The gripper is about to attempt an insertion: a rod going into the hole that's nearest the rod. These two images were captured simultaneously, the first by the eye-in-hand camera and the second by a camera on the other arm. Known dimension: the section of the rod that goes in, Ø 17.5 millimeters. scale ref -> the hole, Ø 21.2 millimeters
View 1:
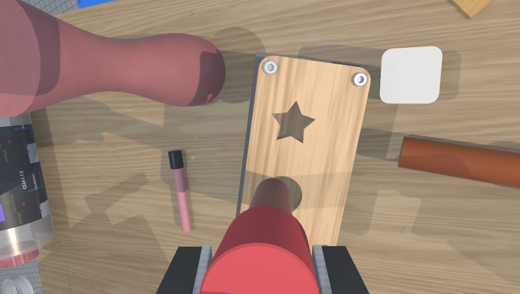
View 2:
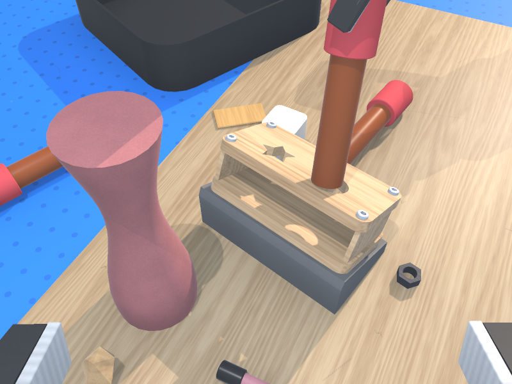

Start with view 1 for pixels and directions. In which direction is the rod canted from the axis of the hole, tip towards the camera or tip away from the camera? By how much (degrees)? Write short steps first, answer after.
If it were straight, the rod would be seen about 21° from end-on
It's seen about 12° from end-on
Its rear end leans 21 - 12 = 9° towards the camera, so its tip points away from the camera
So: 9° away
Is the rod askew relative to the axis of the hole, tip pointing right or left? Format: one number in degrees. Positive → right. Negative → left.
3
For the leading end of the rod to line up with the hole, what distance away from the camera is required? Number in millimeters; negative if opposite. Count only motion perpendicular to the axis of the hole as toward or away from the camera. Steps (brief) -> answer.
View 1: tip at [272, 195], hole at [281, 195]
View 2: tip at [326, 180], hole at [330, 182]
Let g be the gap along the axis, d the offset away from view 1's camera, and s the offset to the right in view 1
s ≈ -4.4 mm
In view 1 it looks -1.0 mm out along the axis: 0.37 g + 0.93 d + 0.03 s = -1.0
In view 2 it looks 0.3 mm out along the axis: 0.89 g - 0.03 d + 0.45 s = 0.3
Solving: g = 2.5 mm, d = -1.9 mm
So: 1.9
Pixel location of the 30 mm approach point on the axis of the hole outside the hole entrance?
[285, 221]
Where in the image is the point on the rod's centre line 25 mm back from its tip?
[270, 207]
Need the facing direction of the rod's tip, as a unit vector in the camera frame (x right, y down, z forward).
[0.07, -0.10, 0.99]
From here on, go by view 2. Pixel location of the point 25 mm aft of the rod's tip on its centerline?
[334, 139]
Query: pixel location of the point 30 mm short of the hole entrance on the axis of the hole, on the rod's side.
[348, 135]
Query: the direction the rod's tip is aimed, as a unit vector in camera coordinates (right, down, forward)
[-0.08, 0.86, 0.51]
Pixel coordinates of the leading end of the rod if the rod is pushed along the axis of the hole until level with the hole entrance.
[325, 184]
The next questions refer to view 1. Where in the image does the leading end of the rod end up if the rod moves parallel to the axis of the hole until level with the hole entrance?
[272, 193]
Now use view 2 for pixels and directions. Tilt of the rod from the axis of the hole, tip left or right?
Right
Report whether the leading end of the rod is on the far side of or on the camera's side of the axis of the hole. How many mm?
4.2 mm to the camera's side
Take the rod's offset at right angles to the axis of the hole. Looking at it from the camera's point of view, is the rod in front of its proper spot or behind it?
front
